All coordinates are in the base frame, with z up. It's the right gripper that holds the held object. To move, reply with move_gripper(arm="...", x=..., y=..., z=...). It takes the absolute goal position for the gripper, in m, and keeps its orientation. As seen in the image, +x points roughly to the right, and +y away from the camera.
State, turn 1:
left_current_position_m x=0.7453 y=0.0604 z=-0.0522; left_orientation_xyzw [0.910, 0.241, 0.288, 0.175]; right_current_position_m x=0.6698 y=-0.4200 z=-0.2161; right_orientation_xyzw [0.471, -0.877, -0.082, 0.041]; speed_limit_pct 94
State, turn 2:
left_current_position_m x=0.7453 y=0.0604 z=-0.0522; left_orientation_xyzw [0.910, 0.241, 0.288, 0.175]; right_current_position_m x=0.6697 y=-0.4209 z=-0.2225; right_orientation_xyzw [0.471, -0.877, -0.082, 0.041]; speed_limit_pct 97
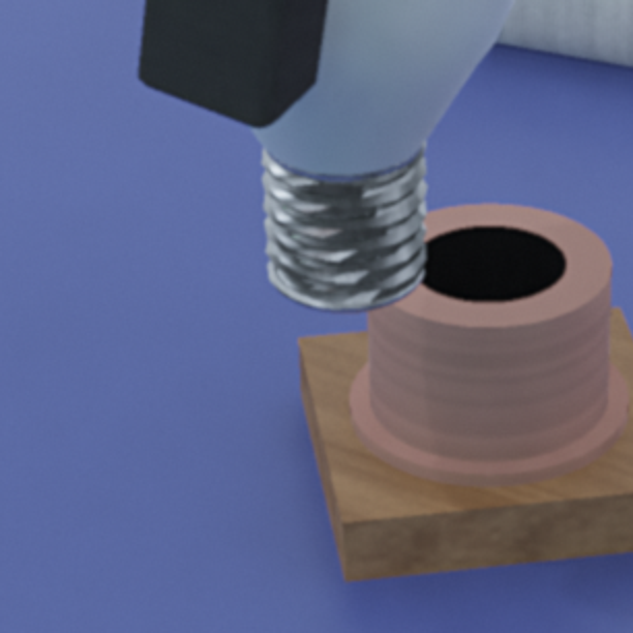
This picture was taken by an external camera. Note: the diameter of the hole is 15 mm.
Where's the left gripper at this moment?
x=0.7453 y=0.0604 z=-0.0522
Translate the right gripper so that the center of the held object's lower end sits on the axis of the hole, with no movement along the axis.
move_gripper(arm="right", x=0.6858, y=-0.4004, z=-0.2225)
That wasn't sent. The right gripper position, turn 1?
x=0.6698 y=-0.4200 z=-0.2161
